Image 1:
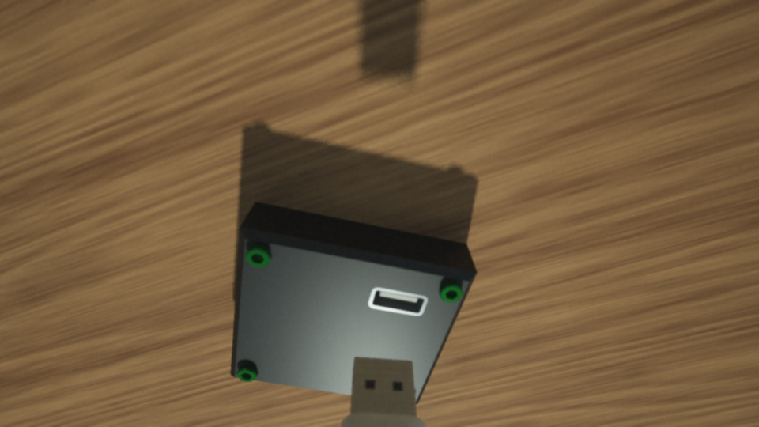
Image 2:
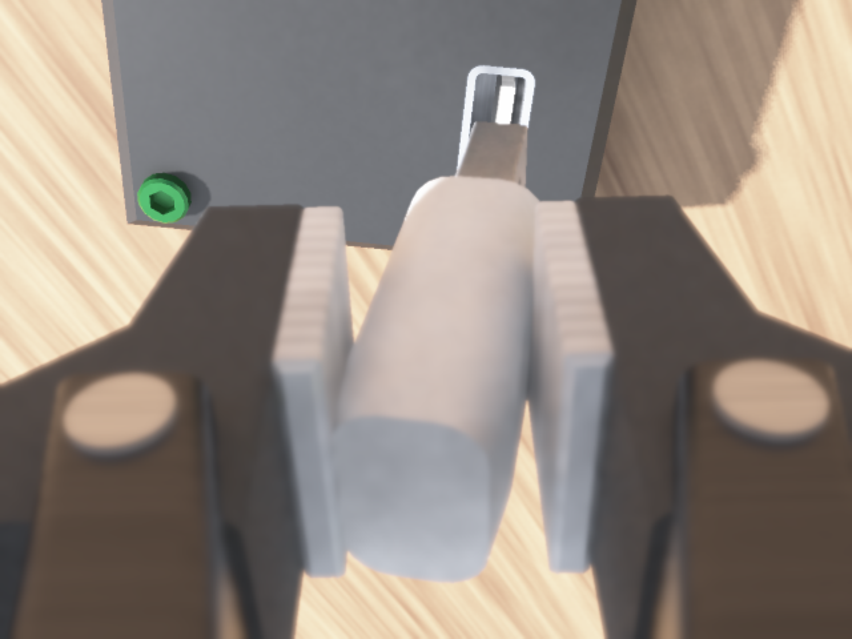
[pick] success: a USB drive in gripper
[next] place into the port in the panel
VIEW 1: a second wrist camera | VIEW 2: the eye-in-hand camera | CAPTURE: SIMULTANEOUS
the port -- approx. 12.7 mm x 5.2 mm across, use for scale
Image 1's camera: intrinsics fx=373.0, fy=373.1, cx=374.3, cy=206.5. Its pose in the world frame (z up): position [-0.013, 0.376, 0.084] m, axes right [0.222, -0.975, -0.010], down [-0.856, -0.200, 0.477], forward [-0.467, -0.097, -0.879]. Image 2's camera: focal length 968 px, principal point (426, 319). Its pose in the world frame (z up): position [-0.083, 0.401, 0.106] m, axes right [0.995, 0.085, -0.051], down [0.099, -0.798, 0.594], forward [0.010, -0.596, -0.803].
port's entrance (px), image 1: (398, 301)
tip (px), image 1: (382, 363)
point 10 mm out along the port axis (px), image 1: (400, 332)
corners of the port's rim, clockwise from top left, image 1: (375, 289), (425, 298), (419, 313), (371, 305)
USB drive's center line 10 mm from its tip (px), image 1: (382, 414)
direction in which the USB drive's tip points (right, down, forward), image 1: [0.01, -0.60, 0.80]
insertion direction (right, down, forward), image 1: [0.01, -0.48, 0.88]
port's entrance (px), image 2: (494, 132)
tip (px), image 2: (499, 185)
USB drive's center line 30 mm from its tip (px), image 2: (434, 419)
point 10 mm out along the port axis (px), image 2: (494, 177)
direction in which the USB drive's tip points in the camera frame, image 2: [0.20, -0.60, 0.78]
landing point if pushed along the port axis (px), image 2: (497, 94)
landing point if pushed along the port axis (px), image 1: (381, 299)

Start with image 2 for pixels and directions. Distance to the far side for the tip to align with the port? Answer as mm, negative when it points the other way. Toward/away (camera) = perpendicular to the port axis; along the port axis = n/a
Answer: 4

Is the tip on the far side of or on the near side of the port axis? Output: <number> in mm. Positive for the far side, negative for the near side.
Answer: -4

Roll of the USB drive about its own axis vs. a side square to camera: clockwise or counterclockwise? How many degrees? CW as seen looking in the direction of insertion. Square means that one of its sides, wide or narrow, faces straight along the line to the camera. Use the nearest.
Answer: counterclockwise, 12.6 degrees

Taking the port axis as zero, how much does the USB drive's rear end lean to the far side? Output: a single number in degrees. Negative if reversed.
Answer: 0.6

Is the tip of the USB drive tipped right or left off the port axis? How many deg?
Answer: right, 8.4 degrees

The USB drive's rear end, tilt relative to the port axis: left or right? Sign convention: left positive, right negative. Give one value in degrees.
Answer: 8.4

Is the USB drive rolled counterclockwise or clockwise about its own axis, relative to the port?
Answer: counterclockwise

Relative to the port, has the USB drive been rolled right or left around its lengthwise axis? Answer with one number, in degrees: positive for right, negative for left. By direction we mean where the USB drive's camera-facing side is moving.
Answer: -6.5

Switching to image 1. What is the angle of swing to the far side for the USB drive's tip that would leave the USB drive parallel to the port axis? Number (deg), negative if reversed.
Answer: 8.4

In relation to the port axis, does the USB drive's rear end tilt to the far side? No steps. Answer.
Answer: yes
